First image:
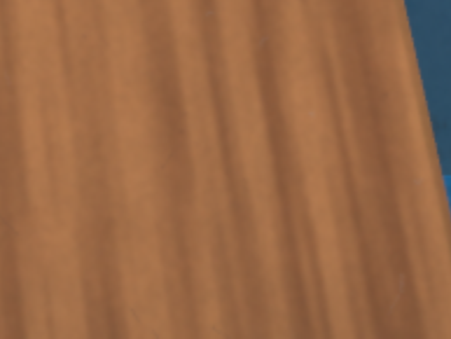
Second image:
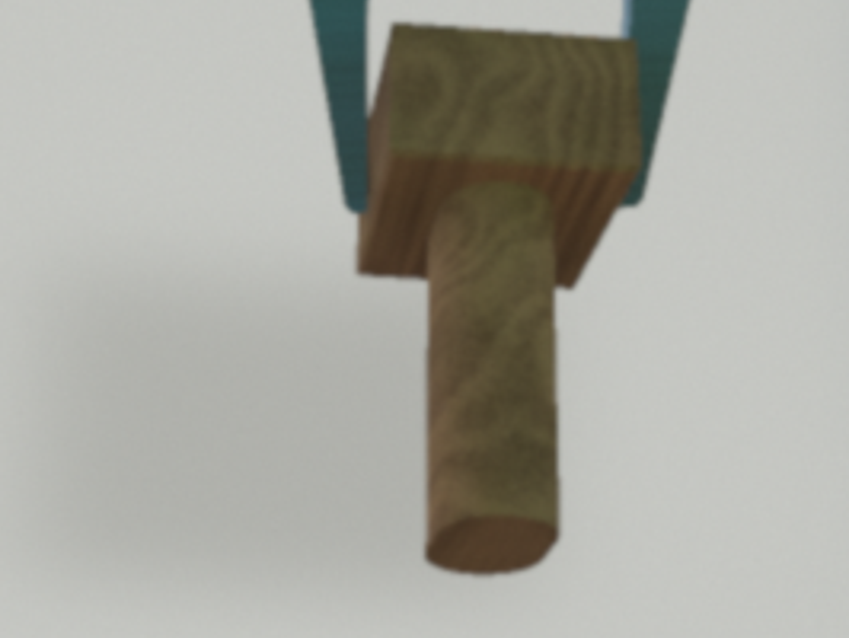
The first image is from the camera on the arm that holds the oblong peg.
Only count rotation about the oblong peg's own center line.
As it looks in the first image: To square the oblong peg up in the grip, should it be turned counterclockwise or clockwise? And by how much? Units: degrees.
9° clockwise
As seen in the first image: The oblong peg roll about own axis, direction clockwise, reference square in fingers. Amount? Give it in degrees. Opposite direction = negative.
-9
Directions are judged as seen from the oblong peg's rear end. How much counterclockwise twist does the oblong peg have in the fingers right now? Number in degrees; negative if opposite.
9
